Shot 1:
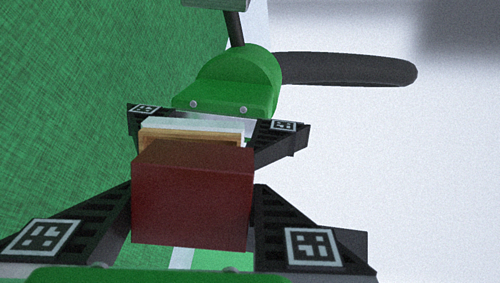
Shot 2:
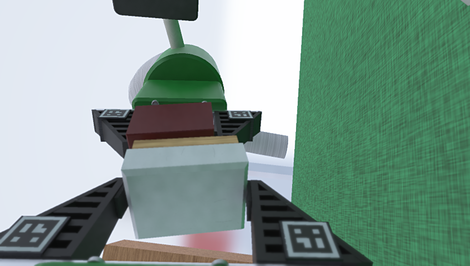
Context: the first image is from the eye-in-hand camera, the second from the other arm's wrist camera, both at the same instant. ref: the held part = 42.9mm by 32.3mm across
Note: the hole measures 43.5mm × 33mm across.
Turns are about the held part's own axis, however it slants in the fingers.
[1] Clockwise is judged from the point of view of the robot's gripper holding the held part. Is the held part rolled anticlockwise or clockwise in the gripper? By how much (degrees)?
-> 4° clockwise
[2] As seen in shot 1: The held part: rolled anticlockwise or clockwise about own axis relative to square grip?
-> clockwise
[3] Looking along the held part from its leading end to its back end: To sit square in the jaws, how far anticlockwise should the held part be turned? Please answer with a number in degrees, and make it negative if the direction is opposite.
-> -4
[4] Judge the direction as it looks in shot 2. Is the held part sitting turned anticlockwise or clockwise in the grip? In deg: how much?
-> 4° anticlockwise
